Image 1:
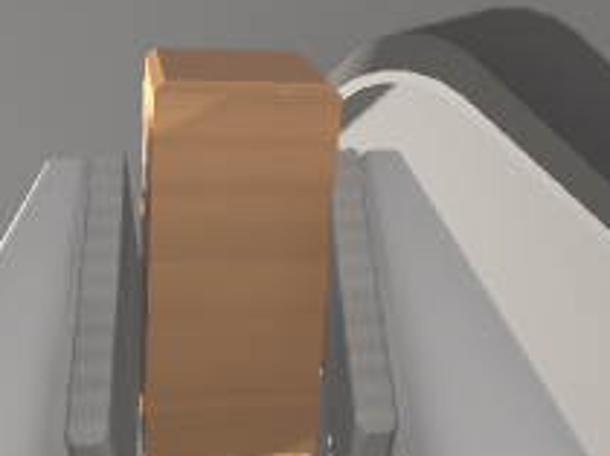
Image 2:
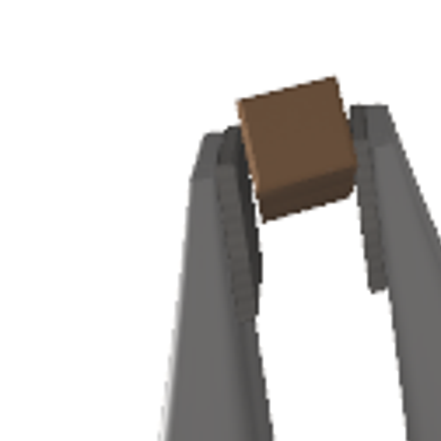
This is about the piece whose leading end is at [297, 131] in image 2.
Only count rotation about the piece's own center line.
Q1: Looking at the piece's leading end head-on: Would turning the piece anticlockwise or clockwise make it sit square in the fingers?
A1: Clockwise
